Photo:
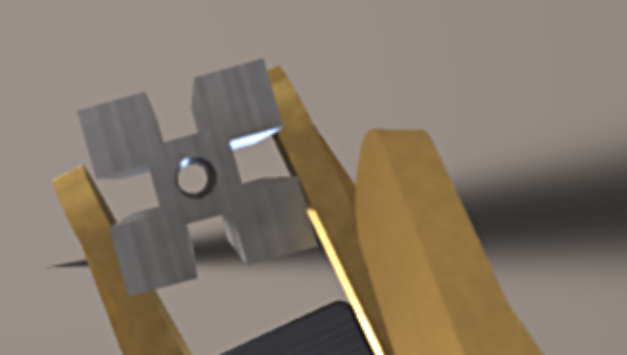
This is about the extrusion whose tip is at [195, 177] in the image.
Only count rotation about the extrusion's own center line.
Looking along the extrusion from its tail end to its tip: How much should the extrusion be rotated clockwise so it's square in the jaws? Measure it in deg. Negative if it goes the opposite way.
+12
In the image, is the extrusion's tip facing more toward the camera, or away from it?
Toward
